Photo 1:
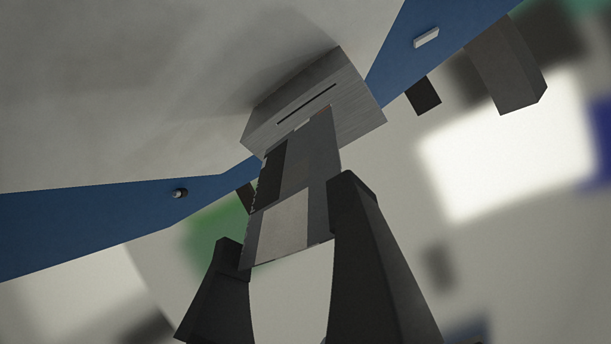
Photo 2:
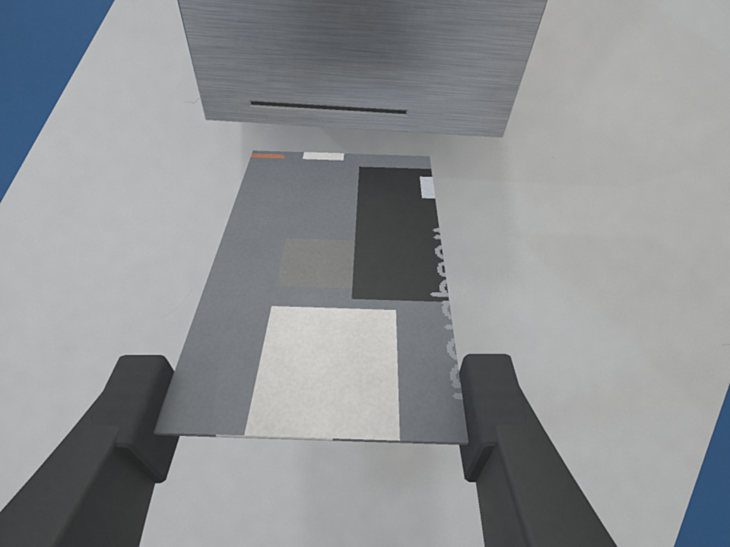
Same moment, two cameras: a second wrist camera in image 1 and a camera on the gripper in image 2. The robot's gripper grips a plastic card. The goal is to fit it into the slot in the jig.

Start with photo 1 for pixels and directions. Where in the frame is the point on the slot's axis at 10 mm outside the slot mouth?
(304, 111)
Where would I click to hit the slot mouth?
(304, 105)
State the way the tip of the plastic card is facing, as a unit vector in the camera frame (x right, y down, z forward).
[0.02, -0.66, 0.75]
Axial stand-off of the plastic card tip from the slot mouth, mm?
27.4 mm
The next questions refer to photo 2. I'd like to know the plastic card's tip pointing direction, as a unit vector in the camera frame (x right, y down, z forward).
[0.02, -0.76, 0.65]
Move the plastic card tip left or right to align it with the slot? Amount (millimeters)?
Left, 5.7 mm
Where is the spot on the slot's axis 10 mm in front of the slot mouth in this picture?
(326, 122)
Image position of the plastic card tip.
(341, 154)
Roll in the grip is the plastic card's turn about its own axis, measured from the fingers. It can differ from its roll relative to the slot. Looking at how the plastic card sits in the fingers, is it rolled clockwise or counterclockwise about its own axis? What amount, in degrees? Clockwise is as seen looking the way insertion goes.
Clockwise, 1°
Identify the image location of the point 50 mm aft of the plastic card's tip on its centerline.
(327, 279)
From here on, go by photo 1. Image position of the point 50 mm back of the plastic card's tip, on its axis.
(289, 184)
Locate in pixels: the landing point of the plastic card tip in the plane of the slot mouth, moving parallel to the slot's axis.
(297, 108)
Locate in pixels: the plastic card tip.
(296, 128)
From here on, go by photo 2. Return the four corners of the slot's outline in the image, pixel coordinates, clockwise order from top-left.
(253, 102), (403, 111), (403, 114), (253, 105)
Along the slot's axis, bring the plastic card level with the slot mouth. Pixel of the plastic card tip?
(345, 112)
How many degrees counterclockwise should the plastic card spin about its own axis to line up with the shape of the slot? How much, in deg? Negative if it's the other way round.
-2
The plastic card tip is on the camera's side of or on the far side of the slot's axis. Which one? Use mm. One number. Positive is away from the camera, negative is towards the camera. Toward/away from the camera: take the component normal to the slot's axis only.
0.4
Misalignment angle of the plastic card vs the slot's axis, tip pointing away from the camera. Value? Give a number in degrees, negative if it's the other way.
-2
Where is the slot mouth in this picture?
(329, 108)
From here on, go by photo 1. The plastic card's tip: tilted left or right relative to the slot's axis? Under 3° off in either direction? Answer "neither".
neither
